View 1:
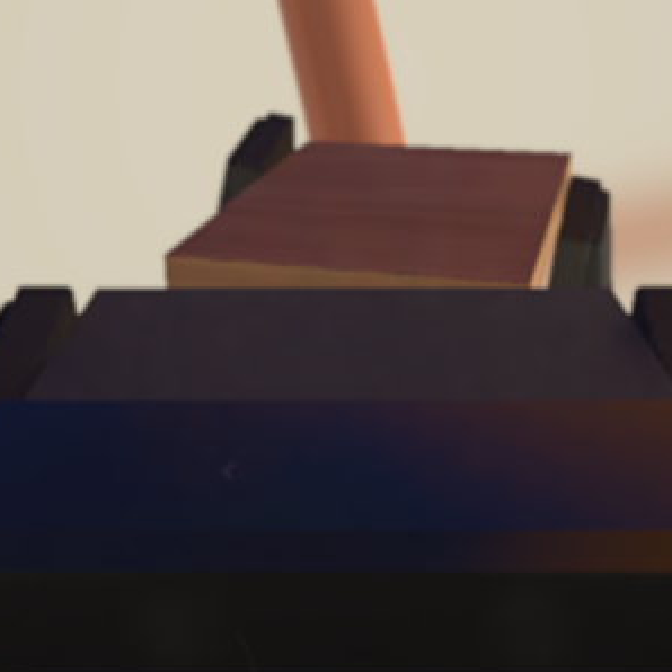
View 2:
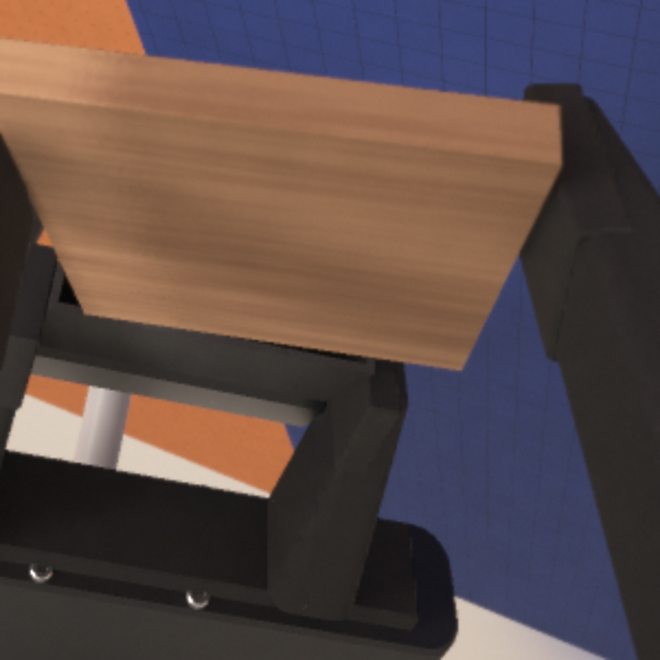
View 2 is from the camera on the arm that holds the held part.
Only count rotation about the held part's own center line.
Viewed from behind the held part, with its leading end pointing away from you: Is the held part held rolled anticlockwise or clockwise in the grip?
clockwise

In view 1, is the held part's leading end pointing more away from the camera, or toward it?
toward

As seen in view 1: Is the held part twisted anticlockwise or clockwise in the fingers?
anticlockwise

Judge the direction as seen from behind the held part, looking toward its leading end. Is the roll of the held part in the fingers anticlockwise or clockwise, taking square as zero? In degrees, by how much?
clockwise, 9°

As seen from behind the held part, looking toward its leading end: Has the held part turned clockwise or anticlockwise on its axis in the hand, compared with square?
clockwise
